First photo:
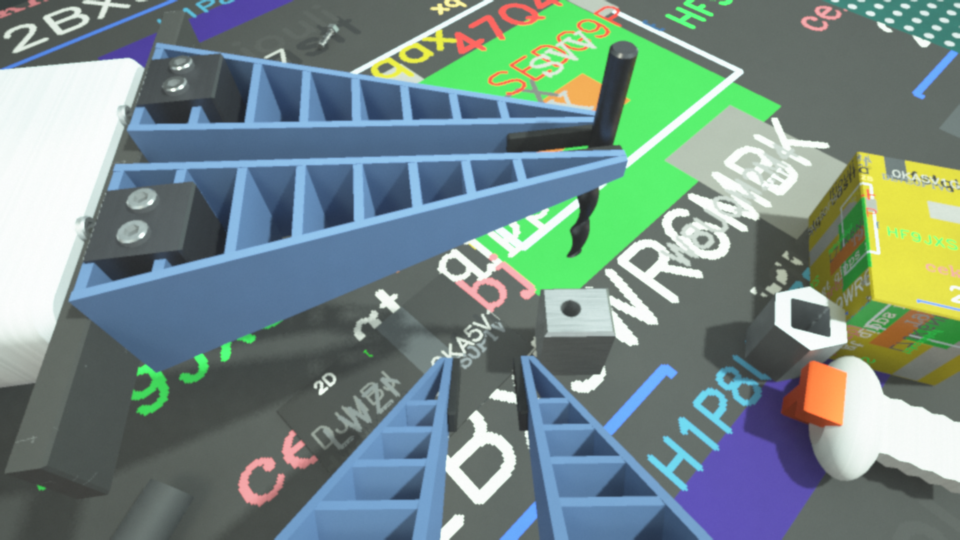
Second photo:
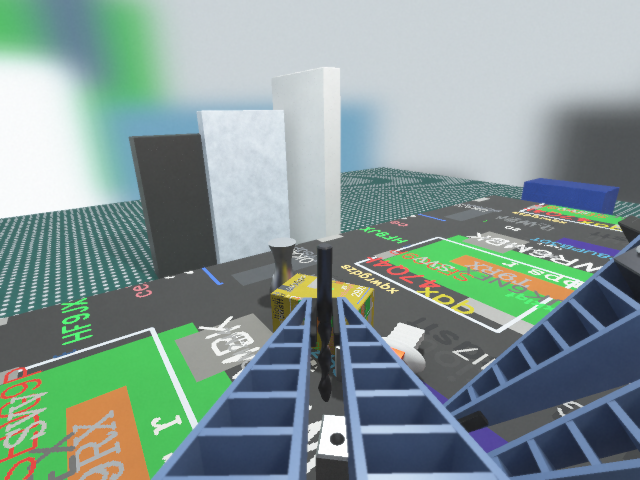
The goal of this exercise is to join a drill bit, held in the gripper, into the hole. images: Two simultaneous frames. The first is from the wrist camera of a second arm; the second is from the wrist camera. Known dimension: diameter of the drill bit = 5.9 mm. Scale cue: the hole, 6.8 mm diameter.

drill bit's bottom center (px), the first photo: (574, 253)
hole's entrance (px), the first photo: (570, 308)
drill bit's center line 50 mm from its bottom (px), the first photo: (604, 128)
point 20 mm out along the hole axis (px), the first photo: (578, 275)
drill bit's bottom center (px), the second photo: (324, 397)
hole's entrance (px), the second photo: (337, 438)
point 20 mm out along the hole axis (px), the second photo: (337, 405)
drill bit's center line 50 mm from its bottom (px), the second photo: (324, 295)
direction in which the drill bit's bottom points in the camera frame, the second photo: [0.01, 0.95, 0.32]
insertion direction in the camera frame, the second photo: [0.02, 0.94, 0.33]
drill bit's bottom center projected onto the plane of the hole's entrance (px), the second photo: (325, 439)
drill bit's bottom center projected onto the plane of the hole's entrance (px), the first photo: (565, 295)
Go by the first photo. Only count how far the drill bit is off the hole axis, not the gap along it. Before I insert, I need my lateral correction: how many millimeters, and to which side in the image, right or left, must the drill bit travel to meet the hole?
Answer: 3 mm, right
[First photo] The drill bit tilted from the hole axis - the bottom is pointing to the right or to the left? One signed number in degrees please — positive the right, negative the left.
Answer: -1.3
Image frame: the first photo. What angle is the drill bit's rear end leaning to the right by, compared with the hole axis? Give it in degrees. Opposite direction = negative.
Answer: 1.3
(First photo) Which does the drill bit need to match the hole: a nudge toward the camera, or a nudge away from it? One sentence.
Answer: It needs a nudge toward the camera.
